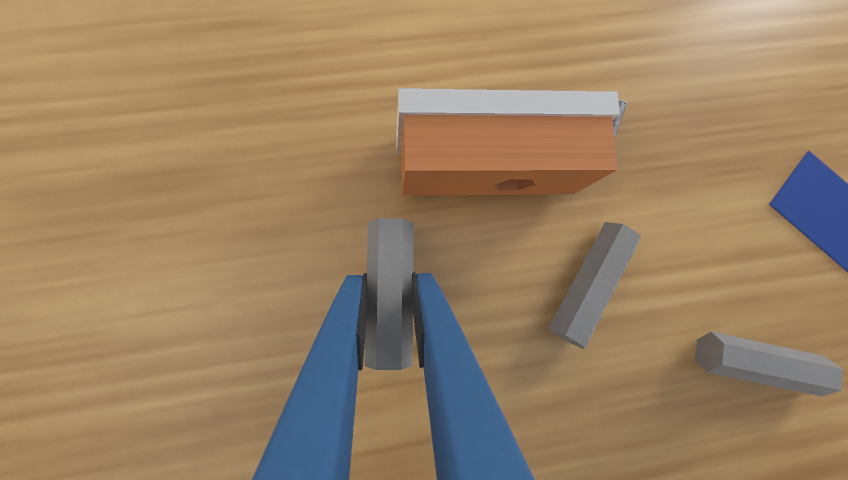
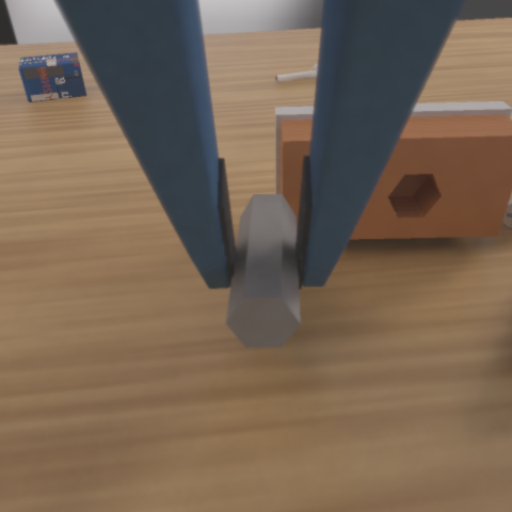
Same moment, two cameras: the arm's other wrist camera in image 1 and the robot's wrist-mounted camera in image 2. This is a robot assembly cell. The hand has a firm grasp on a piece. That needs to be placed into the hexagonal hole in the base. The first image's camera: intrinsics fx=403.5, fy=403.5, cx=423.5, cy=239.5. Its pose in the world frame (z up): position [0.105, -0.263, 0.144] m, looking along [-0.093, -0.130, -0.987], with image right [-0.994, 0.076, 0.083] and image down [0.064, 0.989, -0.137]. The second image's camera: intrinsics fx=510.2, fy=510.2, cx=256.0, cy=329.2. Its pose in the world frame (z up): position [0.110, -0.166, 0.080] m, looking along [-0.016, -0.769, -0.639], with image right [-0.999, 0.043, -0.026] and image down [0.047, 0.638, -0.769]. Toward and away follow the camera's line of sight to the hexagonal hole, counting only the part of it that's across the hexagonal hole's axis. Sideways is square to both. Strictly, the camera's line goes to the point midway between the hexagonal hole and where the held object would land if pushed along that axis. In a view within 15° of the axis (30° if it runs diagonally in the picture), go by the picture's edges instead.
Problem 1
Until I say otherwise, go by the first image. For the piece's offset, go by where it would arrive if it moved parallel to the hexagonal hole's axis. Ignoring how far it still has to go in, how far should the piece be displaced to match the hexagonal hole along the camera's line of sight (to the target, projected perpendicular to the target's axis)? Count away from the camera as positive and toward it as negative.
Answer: +7.7 mm
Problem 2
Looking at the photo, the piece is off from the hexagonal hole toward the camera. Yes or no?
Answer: Yes
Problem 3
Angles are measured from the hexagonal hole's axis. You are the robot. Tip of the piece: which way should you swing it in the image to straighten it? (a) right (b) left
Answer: b
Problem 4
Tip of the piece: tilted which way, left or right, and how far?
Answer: 2° to the right
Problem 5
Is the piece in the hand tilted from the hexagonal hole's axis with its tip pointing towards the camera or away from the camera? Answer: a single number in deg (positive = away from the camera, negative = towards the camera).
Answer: 0
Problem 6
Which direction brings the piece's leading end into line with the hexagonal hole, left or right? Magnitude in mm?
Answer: Right, 39.8 mm
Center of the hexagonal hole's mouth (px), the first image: (514, 185)
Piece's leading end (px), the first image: (391, 222)
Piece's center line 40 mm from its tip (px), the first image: (388, 353)
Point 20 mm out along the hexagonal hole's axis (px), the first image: (517, 245)
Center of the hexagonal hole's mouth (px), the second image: (414, 196)
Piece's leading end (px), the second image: (268, 216)
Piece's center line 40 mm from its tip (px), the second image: (263, 311)
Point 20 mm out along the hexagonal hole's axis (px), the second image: (433, 232)
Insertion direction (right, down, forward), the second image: [0.00, -0.64, 0.77]
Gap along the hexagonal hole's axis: 12.0 mm
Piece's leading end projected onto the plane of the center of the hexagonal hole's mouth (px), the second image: (267, 196)
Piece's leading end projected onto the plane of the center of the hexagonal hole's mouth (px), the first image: (390, 185)
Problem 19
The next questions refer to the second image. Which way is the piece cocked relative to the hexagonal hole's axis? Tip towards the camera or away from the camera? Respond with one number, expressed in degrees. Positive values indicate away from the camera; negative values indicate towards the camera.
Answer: 1
